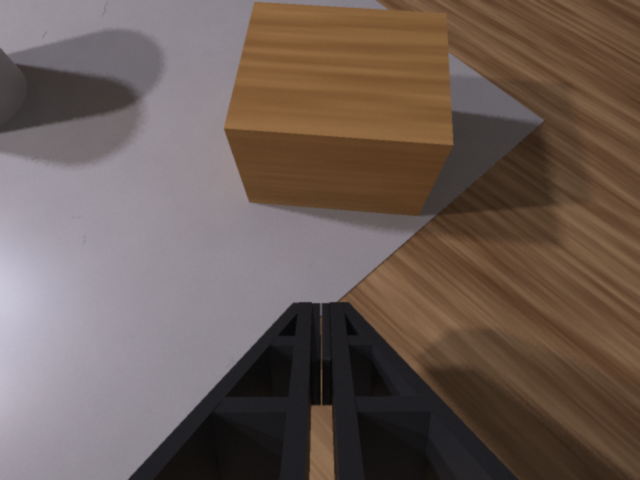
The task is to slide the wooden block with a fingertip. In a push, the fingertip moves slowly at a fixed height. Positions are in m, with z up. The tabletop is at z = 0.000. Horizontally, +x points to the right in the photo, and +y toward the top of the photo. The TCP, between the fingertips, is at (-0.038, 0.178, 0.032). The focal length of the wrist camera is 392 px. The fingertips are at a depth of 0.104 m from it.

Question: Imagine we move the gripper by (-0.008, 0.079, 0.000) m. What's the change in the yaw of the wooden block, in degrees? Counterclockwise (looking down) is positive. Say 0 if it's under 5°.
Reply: -19

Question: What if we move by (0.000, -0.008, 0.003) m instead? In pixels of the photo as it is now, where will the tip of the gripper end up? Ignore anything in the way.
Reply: (321, 352)

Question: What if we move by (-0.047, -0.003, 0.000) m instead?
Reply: (142, 334)

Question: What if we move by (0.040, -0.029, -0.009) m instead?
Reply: (478, 444)

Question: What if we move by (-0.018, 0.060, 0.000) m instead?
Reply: (267, 140)
